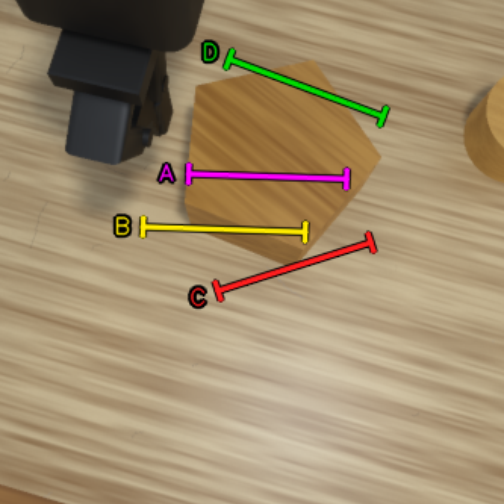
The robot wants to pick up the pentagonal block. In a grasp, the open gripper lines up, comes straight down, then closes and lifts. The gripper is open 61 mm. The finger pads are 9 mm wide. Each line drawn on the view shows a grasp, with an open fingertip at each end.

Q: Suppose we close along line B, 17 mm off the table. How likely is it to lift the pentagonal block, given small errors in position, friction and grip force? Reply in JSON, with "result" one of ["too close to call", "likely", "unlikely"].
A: {"result": "unlikely"}
